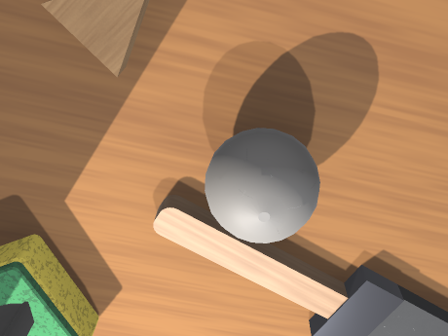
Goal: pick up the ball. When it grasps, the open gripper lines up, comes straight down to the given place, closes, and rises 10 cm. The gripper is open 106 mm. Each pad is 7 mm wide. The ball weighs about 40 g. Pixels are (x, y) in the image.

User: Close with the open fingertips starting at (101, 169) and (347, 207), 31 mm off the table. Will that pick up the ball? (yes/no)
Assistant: yes
